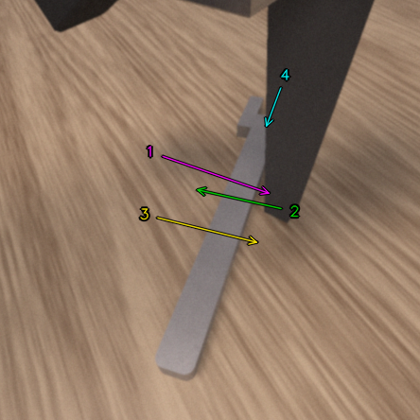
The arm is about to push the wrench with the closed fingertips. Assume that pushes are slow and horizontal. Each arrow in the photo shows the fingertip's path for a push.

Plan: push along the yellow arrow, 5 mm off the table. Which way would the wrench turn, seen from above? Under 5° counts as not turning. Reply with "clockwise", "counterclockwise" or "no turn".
counterclockwise
